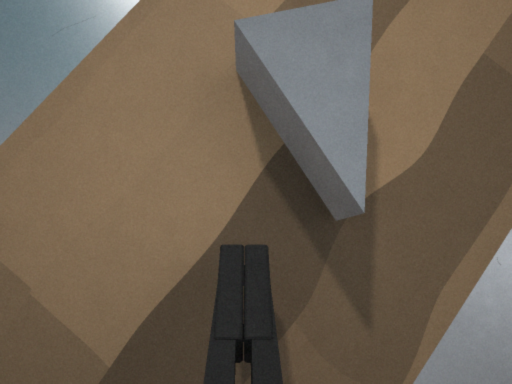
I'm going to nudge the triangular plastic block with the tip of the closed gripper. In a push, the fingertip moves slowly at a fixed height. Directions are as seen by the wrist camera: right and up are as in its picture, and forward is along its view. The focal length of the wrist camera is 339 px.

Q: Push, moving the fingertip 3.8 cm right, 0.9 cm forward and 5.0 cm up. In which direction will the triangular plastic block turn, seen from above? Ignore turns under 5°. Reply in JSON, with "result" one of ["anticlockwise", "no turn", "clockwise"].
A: {"result": "anticlockwise"}
